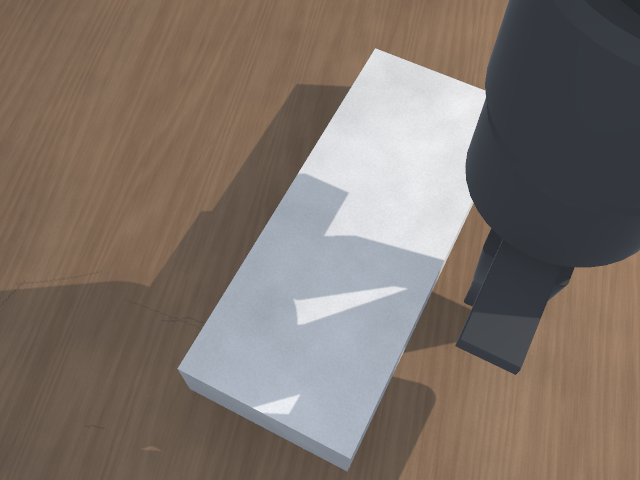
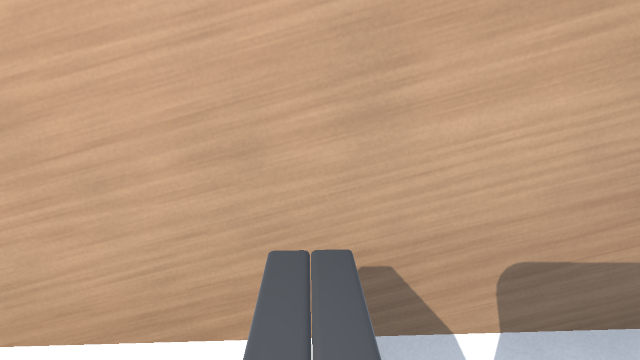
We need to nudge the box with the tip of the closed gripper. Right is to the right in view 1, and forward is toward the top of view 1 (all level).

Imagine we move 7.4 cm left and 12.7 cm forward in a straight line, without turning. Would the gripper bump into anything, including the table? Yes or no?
Yes
